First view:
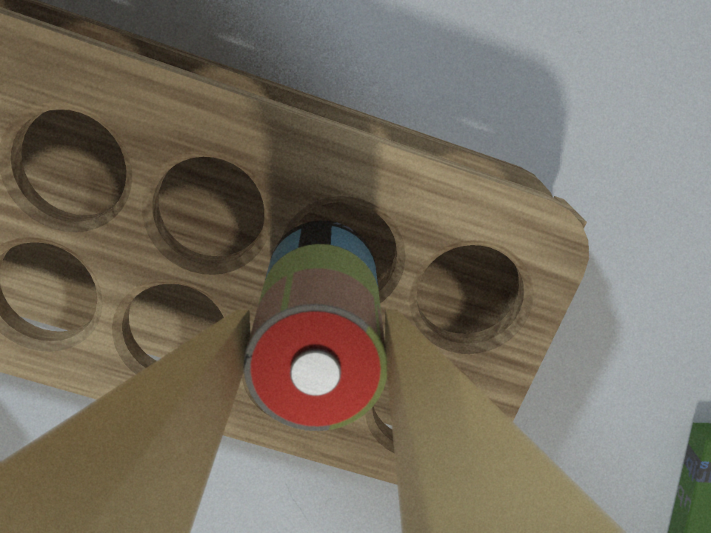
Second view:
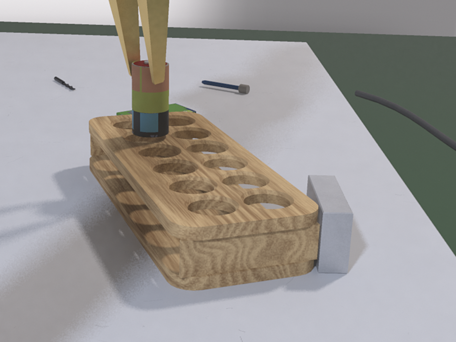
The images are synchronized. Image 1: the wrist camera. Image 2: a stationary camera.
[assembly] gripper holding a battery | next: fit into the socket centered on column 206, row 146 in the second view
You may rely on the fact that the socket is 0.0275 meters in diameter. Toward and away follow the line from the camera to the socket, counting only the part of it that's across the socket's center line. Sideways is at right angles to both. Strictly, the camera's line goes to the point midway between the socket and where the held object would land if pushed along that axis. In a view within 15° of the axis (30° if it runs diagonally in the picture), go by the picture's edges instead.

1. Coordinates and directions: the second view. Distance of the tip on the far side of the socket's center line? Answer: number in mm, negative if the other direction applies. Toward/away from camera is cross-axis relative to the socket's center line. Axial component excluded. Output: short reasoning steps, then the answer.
The second view: tip at (150, 132), socket at (206, 146)
The first view: tip at (322, 270), socket at (173, 335)
Let g be the gap along the axis, d the offset away from the second view's camera, and s the offset to the right in the second view
s ≈ -39.2 mm
In the second view it looks 8.7 mm out along the axis: 0.95 g + 0.3 d + 0.01 s = 8.7
In the first view it looks 24.5 mm across the axis (right is positive): 0.99 d - 0.14 s = 24.5
Solving: g = 3.5 mm, d = 19.2 mm
=> 19.2
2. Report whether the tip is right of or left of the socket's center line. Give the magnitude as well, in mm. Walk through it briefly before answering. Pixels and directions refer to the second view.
Tip at (150, 132), socket at (206, 146)
Gap along the axis ≈ 3.5 mm
Pushed straight in, it lands at (150, 137)
Its miss has a component of 55.8 px left
Scale that way ≈ 1.42 px/mm
Offset = 55.8 / 1.42 = 39.3 mm
=> left, 39.3 mm
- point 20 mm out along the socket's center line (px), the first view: (152, 373)
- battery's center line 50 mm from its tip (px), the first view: (315, 370)
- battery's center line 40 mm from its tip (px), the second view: (150, 77)
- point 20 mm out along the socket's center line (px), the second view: (206, 119)
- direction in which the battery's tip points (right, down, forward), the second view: [-0.03, 0.95, 0.32]
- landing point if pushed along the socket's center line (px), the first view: (323, 265)
